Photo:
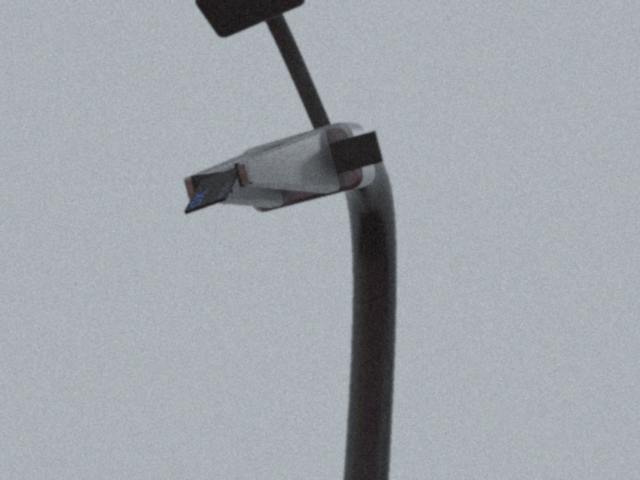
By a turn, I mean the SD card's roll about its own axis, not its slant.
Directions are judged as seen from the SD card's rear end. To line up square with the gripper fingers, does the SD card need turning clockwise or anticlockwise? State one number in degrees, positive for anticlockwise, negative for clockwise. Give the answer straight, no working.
4.2
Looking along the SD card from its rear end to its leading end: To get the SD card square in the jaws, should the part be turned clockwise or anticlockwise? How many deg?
4.2° anticlockwise
